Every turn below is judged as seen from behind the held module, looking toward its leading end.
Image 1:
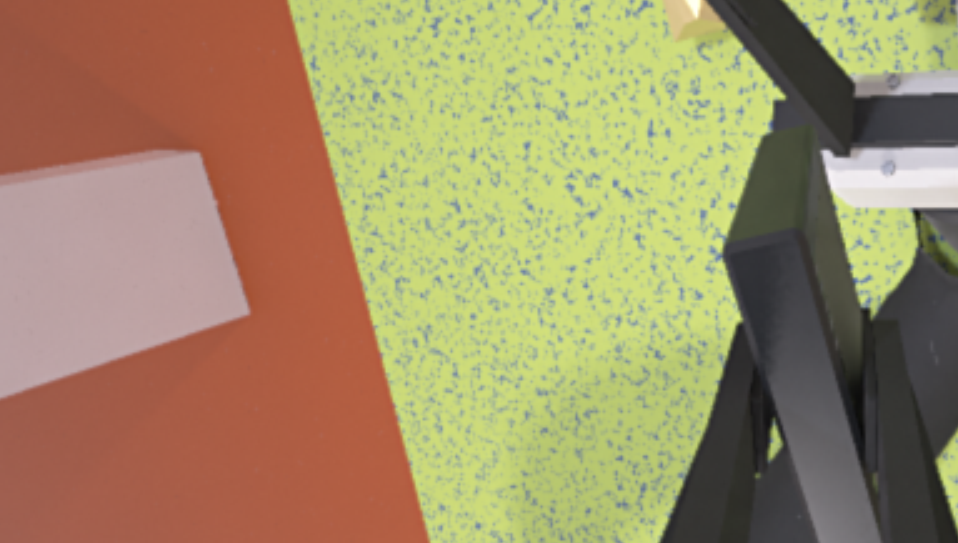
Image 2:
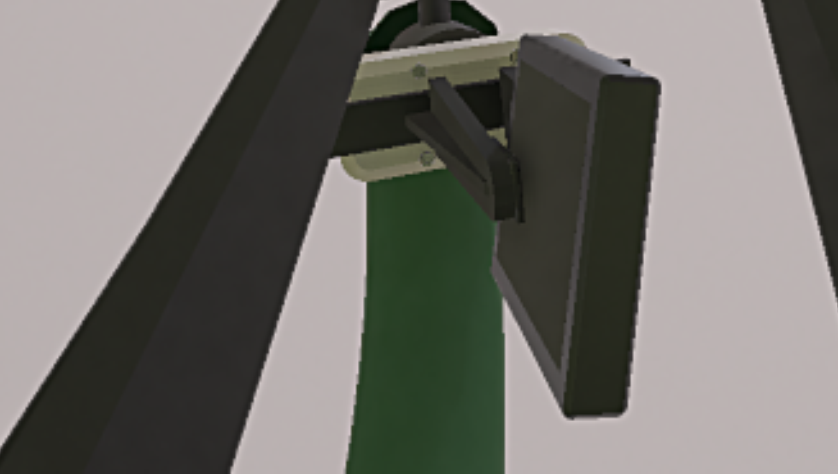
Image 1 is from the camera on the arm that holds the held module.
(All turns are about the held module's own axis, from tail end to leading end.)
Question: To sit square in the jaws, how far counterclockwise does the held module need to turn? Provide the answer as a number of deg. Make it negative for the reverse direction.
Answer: -13
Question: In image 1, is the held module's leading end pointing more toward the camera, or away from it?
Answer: away
